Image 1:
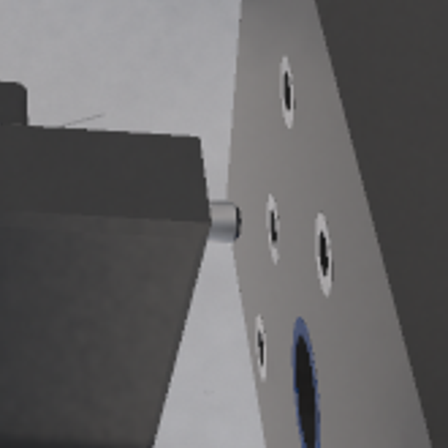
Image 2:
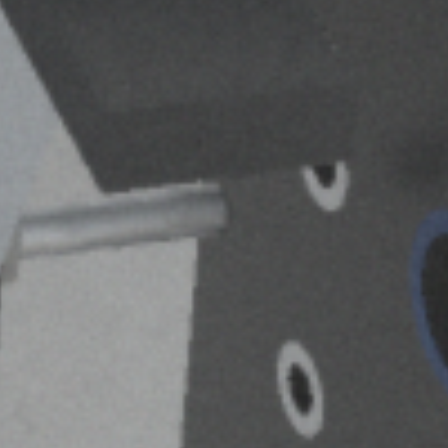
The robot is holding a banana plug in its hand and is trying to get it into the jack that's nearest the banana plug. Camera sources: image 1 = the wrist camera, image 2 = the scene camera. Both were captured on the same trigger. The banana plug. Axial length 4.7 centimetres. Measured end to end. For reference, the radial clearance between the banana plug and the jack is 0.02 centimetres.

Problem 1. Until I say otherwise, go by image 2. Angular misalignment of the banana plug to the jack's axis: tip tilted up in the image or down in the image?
Down

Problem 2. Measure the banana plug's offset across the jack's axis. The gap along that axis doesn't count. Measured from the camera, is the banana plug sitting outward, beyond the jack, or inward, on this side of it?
Outward

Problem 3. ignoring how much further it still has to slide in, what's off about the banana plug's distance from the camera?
it's too far

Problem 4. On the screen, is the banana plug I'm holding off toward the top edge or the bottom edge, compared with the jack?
bottom

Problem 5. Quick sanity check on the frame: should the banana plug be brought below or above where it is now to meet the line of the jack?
Above

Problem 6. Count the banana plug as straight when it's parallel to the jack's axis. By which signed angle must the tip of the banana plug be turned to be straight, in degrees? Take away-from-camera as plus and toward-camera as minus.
+6°

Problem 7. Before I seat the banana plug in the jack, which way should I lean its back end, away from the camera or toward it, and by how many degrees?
Toward the camera, by 6 degrees.
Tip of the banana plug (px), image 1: (237, 223)
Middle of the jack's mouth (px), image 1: (323, 253)
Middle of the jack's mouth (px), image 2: (323, 161)
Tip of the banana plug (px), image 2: (224, 207)
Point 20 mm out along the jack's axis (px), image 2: (94, 208)
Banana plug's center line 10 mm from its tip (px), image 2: (104, 223)
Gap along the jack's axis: 8.0 mm
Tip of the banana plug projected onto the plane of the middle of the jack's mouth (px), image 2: (314, 188)
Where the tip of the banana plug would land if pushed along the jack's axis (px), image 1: (319, 220)
